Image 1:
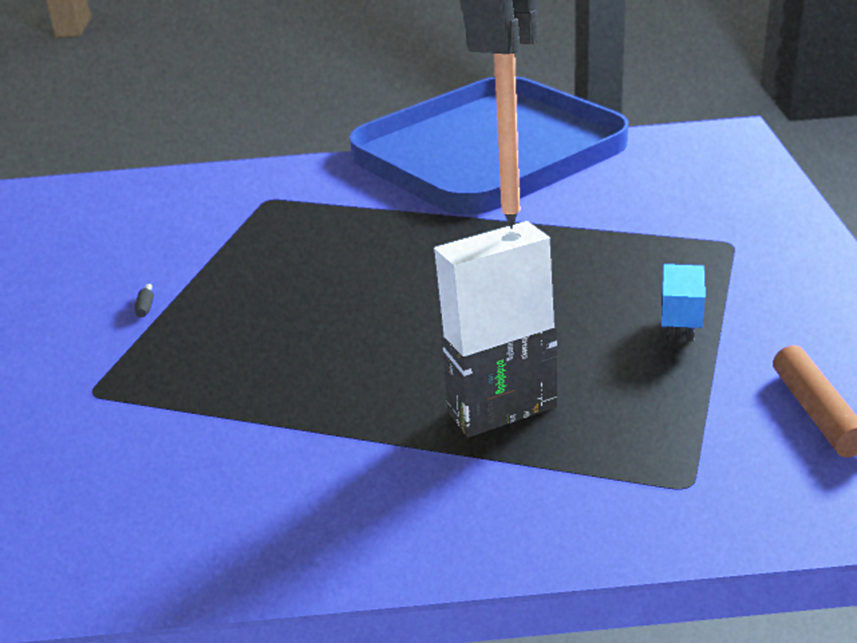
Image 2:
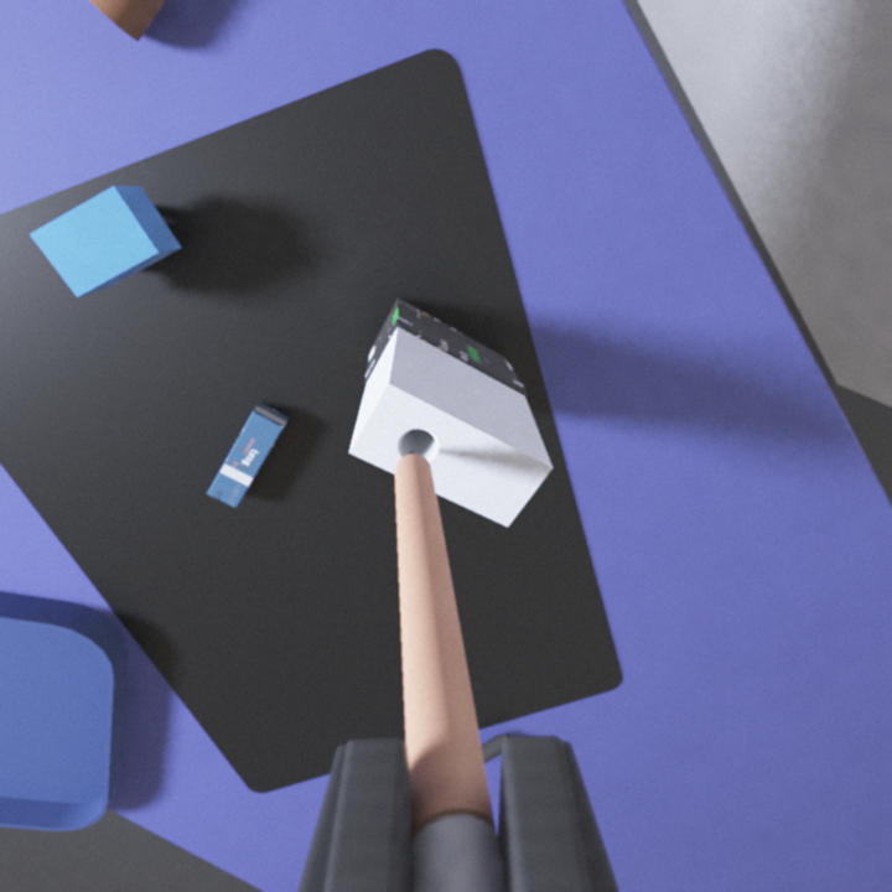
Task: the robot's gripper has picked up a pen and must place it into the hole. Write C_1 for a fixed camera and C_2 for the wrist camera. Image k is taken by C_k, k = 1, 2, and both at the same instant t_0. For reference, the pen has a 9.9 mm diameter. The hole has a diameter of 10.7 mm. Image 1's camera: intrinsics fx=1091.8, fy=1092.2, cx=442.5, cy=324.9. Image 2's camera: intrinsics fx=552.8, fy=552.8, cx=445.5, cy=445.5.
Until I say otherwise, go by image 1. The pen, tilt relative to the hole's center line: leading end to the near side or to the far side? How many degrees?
Far side, 6.0 deg

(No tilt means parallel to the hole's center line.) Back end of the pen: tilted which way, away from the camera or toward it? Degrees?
Toward the camera, 6.0°

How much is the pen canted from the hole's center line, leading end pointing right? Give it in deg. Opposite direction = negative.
-1.4

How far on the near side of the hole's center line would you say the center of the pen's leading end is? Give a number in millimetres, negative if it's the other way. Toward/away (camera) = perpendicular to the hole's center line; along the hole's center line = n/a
-2

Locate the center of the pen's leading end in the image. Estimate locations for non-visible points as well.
(511, 229)

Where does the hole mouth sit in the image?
(509, 236)

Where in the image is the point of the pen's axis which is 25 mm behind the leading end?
(509, 188)

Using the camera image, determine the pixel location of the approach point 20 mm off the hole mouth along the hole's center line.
(507, 202)

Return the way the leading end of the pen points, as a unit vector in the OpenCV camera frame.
[0.07, 0.81, 0.58]

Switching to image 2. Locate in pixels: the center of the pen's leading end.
(411, 452)

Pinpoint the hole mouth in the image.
(418, 446)

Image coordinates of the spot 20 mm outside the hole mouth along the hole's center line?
(417, 482)

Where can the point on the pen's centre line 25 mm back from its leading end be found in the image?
(415, 493)

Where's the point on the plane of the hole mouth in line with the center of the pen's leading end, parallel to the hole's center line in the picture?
(411, 446)

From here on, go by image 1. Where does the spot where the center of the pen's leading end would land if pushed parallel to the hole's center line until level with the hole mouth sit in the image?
(511, 235)
